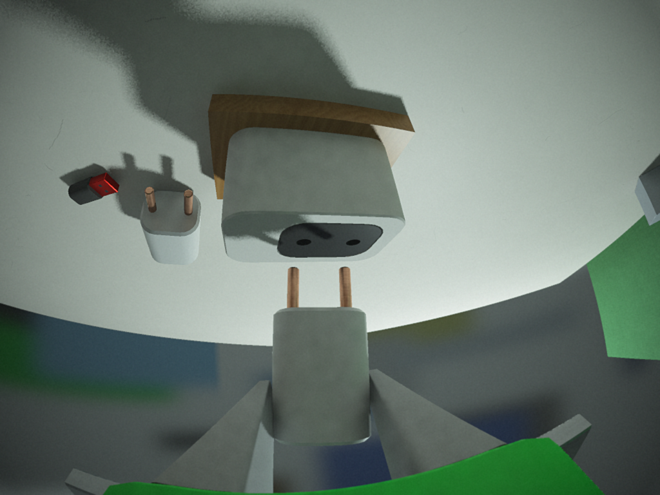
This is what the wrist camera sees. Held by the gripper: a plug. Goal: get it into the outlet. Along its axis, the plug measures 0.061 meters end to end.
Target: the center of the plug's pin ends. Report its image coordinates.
[319, 268]
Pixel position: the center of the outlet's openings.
[329, 242]
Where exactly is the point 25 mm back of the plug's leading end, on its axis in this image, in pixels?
[319, 335]
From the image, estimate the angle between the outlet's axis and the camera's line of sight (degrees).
66.4
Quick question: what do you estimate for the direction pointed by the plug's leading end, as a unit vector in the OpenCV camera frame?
[-0.02, -0.91, 0.41]
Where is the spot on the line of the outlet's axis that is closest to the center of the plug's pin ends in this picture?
[331, 263]
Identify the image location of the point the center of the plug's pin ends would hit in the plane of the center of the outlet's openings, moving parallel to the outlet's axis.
[316, 248]
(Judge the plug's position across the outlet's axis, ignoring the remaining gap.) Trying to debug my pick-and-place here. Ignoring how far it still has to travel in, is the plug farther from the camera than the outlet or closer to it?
Farther
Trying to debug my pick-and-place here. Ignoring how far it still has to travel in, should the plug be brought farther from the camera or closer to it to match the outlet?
Closer
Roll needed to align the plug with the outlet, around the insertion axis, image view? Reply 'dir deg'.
cw 12.4
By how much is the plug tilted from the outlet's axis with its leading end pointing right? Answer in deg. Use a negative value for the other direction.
5.1
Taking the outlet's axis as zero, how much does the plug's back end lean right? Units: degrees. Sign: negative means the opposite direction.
-5.1
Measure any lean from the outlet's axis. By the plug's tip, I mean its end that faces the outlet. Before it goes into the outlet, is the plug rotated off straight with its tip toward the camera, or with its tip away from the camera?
It's rotated with its tip away from the camera.
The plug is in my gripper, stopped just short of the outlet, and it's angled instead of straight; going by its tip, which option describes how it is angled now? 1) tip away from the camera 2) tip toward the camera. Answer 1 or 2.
1
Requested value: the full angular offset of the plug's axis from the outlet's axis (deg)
5.5
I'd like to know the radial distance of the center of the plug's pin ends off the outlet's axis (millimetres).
6.4
